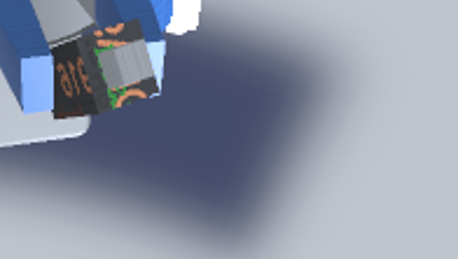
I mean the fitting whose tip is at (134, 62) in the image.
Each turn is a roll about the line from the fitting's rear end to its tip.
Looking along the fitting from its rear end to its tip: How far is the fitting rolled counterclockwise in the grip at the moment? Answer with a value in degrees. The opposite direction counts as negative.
-11
